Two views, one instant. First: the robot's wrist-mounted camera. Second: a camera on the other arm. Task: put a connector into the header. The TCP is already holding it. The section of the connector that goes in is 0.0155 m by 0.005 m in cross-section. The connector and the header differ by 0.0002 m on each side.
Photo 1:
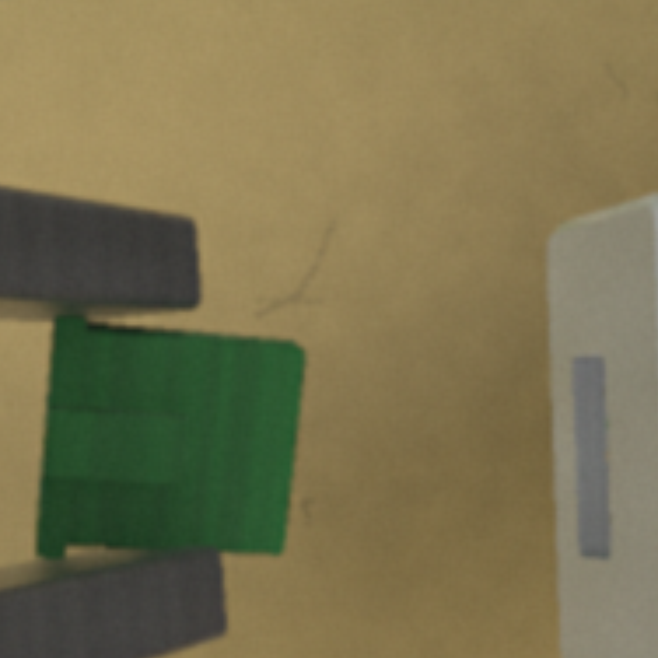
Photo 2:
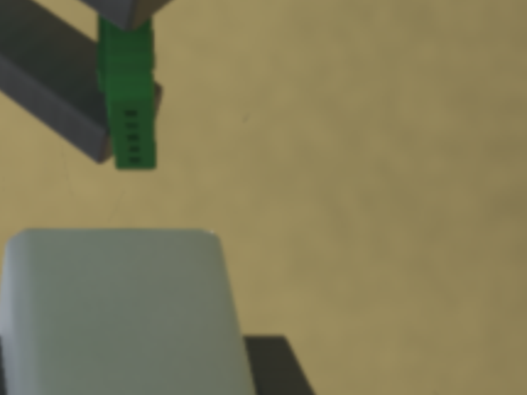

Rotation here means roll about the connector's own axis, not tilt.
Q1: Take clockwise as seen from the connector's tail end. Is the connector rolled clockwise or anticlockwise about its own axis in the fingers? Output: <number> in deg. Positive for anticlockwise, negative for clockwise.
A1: -11.9

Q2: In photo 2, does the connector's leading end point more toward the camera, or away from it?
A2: toward

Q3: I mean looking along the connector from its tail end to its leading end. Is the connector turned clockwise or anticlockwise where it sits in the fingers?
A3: clockwise
